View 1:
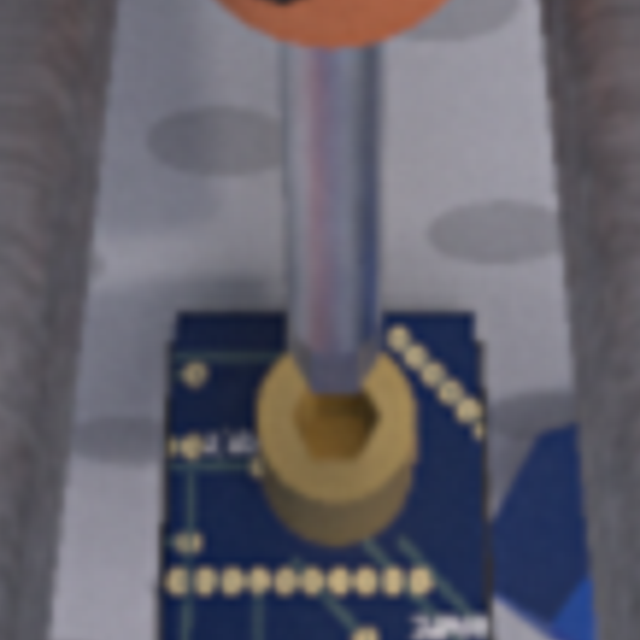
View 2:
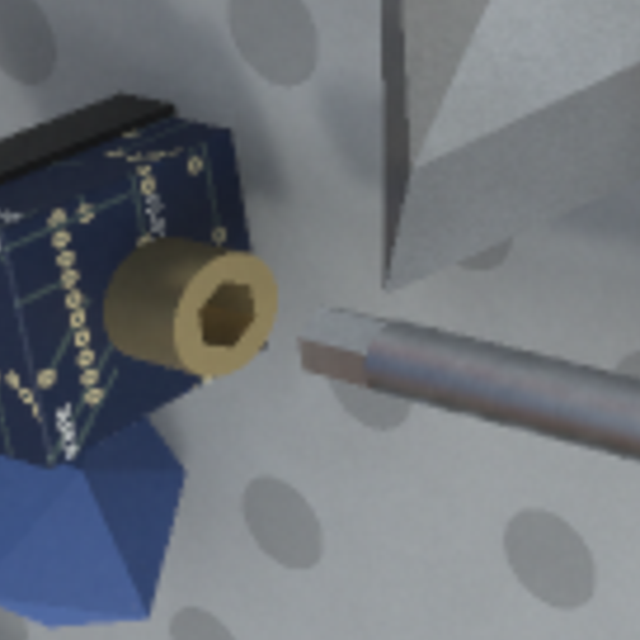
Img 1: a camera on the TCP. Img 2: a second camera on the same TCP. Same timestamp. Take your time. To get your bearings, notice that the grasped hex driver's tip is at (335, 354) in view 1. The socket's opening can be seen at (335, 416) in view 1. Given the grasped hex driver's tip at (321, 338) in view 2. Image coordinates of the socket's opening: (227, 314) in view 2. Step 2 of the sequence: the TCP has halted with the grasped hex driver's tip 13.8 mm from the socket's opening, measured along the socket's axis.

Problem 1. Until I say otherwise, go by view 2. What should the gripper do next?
It's lined up and straight, so push it straight in.
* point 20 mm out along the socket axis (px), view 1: (334, 324)
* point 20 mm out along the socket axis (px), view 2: (365, 350)
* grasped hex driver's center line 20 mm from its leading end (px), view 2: (466, 375)
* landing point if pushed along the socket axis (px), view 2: (227, 314)
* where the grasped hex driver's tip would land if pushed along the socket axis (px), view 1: (335, 416)
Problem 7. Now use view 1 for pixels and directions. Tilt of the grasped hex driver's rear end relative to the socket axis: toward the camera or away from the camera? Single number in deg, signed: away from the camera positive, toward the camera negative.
0
